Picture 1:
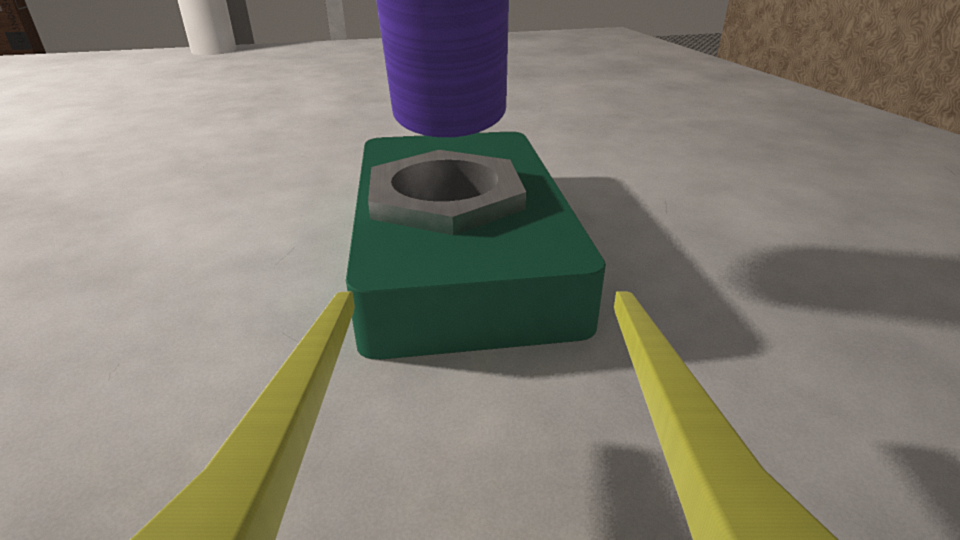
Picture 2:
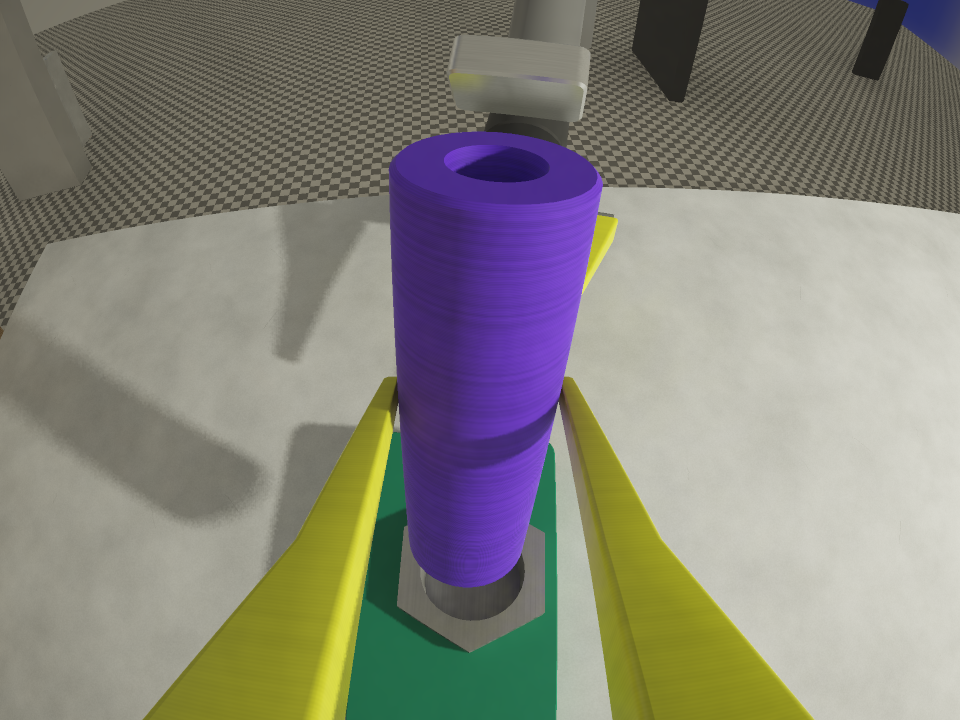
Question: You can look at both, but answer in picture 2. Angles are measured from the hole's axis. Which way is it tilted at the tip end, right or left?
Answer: left
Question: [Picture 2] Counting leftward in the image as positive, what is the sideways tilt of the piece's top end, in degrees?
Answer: -2.8°
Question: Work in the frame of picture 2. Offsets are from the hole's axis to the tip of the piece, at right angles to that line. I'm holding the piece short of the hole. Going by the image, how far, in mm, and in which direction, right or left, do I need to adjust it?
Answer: 2 mm, right
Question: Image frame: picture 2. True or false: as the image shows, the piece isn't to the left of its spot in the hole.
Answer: False
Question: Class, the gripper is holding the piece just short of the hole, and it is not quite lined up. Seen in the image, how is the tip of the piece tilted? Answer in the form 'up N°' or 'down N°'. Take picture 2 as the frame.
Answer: down 14.0°
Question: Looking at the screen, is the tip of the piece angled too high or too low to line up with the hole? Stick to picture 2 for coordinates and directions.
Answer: Too low
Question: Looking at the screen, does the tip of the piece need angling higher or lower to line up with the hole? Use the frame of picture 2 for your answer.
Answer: Higher
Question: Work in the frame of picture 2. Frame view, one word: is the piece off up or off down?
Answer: up
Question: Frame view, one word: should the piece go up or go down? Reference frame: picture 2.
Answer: down
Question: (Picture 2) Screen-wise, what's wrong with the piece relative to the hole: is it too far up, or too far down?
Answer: It's too far up on the screen.
